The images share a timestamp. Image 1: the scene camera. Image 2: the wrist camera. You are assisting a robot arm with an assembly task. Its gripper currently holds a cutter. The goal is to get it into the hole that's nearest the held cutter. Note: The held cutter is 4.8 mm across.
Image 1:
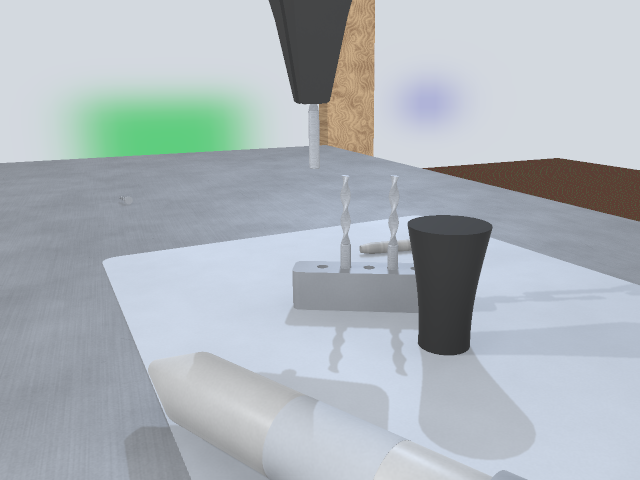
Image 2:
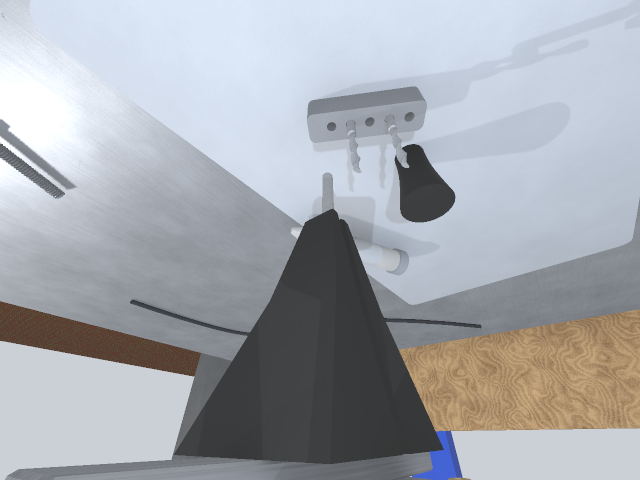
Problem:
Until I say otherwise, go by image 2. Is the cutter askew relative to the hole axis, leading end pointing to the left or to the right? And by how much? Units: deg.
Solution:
0°
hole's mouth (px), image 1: (322, 266)
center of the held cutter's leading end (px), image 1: (314, 168)
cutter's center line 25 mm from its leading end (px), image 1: (313, 112)
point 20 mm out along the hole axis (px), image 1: (321, 225)
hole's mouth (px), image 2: (331, 126)
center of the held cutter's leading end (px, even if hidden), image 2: (327, 176)
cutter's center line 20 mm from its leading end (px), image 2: (328, 205)
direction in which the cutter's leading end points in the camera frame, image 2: [0.01, -0.77, 0.64]
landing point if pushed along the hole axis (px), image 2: (326, 126)
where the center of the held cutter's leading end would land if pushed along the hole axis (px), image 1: (316, 265)
